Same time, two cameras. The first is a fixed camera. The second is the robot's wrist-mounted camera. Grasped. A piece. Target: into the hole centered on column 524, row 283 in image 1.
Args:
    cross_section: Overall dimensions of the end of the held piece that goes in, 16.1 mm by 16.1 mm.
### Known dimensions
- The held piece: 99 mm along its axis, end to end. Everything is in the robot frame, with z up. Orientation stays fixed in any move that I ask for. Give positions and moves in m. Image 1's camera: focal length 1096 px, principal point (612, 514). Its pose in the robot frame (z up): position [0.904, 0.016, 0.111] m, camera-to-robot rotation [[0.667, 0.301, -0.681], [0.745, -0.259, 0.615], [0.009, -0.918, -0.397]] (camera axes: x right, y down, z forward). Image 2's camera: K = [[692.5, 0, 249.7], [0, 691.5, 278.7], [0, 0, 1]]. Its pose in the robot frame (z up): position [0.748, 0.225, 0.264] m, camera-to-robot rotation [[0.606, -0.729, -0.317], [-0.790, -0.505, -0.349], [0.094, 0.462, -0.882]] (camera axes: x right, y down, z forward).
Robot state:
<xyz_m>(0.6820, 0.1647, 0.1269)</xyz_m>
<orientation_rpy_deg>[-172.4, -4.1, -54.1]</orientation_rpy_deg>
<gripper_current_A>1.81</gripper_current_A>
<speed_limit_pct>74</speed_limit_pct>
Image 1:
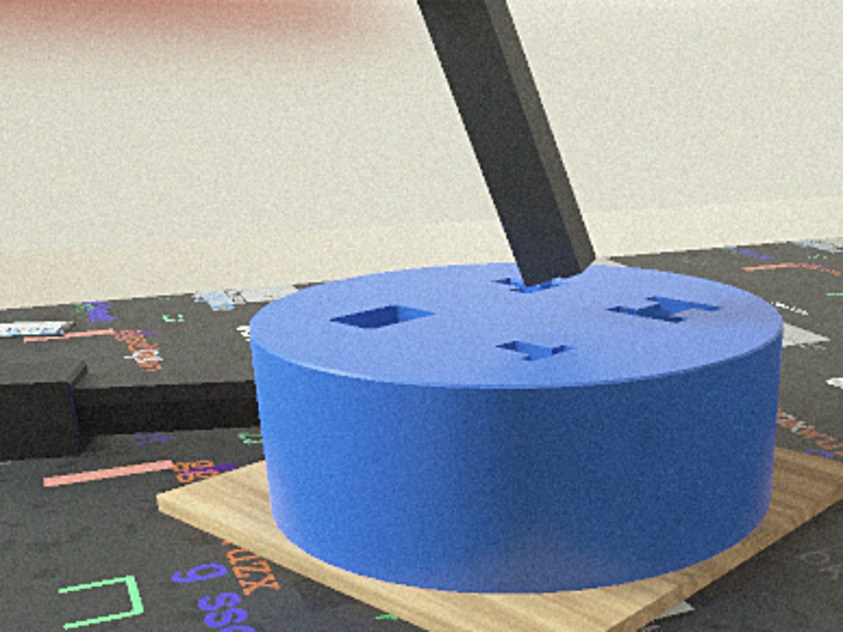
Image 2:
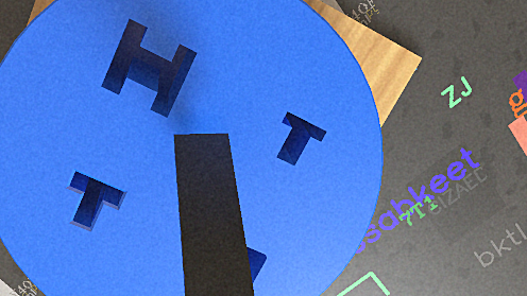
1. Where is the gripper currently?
(0.6820, 0.1647, 0.1269)
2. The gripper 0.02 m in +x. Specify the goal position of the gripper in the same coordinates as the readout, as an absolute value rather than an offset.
(0.7020, 0.1647, 0.1269)
